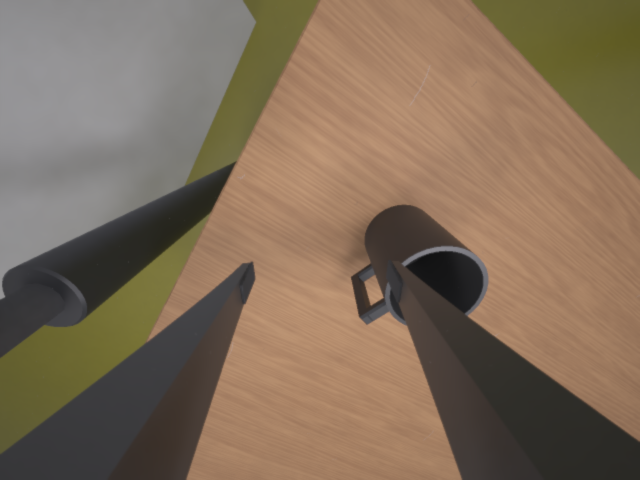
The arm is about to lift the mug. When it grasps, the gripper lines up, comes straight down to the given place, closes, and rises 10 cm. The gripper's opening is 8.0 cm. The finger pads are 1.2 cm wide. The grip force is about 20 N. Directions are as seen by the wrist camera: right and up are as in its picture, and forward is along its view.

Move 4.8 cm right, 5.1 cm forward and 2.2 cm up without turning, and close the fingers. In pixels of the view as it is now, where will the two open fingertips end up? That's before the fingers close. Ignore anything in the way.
[330, 234] and [429, 233]

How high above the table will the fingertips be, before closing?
6.9 cm

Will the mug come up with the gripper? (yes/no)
no

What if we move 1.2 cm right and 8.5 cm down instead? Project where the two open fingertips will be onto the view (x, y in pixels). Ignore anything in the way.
[274, 411] and [406, 409]

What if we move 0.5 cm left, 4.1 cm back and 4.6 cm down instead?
[219, 384] and [399, 382]

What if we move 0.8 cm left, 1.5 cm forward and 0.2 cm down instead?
[249, 269] and [369, 268]

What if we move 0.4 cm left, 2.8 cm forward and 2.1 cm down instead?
[259, 294] and [371, 292]

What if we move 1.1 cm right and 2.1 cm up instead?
[272, 235] and [404, 233]

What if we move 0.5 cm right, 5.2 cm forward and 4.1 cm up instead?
[277, 211] and [375, 210]

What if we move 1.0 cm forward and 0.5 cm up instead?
[258, 261] and [383, 259]

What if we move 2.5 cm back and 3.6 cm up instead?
[241, 204] and [400, 202]
